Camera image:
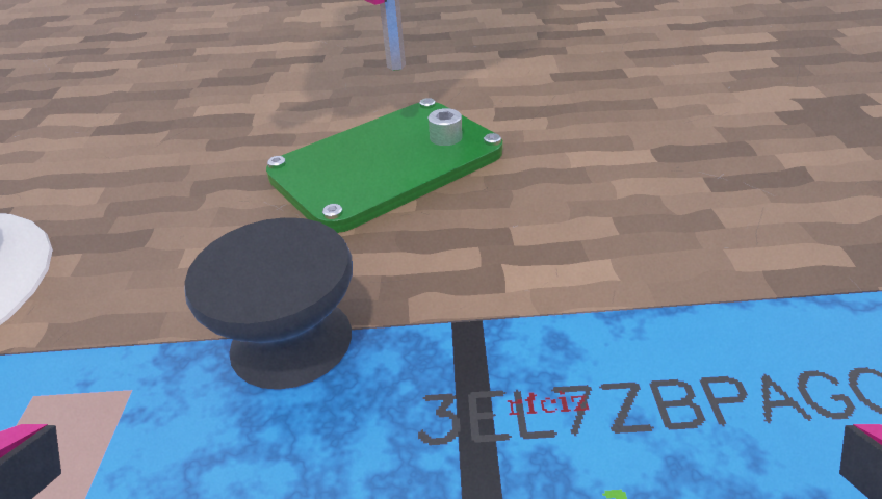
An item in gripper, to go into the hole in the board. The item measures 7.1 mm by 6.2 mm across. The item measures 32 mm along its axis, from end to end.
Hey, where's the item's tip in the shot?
(396, 67)

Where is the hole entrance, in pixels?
(444, 115)

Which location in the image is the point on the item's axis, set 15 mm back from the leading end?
(392, 27)

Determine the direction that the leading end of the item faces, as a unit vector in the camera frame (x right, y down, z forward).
[0.05, 0.77, 0.64]

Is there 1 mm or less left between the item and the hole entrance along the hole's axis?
No

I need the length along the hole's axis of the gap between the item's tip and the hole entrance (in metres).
0.0183

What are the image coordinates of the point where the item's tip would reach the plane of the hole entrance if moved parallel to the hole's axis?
(401, 111)

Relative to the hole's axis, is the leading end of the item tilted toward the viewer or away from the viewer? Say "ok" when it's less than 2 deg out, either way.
ok

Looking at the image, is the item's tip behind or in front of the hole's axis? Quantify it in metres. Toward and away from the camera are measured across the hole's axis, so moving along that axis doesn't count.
0.0063 m behind

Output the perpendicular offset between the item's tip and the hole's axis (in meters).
0.0181
